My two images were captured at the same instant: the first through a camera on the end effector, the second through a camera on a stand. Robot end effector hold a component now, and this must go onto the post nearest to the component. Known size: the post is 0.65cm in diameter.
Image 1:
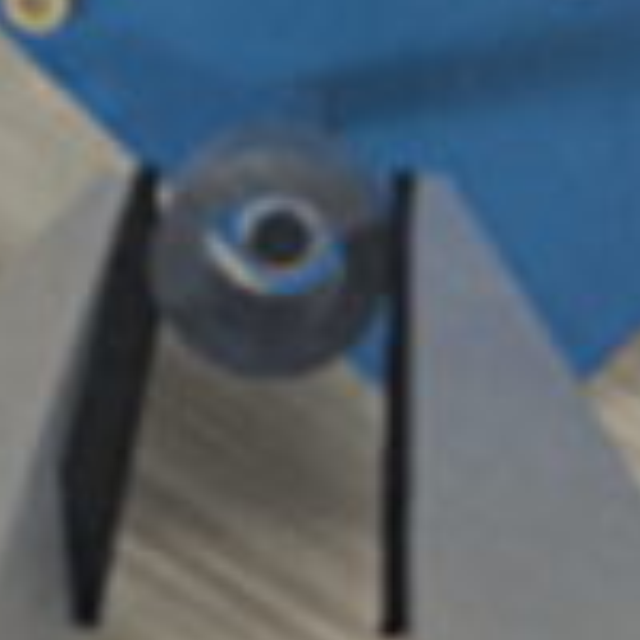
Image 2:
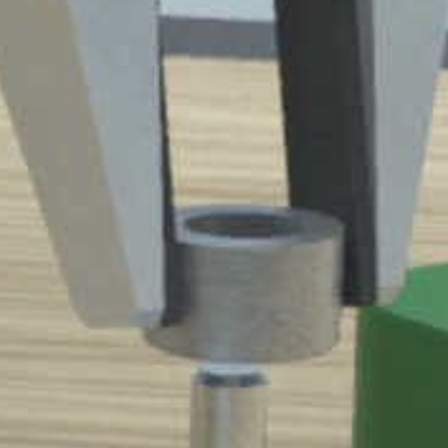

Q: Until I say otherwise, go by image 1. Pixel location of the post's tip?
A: (281, 238)
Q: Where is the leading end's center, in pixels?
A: (277, 228)
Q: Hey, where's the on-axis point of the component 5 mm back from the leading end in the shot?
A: (273, 247)
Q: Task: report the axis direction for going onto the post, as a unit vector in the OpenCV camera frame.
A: [-0.01, -0.26, 0.97]
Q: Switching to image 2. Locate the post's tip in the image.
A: (229, 368)
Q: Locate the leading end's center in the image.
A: (240, 339)
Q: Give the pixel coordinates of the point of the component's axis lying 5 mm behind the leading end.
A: (242, 282)
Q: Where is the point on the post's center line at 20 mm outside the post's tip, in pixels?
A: (237, 138)
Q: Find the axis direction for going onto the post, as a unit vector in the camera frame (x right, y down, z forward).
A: [-0.05, 0.99, 0.16]
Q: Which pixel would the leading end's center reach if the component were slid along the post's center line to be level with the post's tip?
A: (239, 372)
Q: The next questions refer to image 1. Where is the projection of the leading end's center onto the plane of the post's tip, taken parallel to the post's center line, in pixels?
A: (280, 217)
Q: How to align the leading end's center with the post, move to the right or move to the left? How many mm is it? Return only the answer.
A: Right, 0.4 mm
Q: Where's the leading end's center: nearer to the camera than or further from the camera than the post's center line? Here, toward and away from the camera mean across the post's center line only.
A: Nearer
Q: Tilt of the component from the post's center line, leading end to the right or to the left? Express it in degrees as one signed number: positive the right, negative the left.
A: 0
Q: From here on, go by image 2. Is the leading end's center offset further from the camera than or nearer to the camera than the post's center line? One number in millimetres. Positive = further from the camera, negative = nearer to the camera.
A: -1.4
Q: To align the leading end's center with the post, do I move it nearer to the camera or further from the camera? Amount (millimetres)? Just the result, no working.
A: Further, 1.4 mm
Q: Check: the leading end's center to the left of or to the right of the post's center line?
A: Right
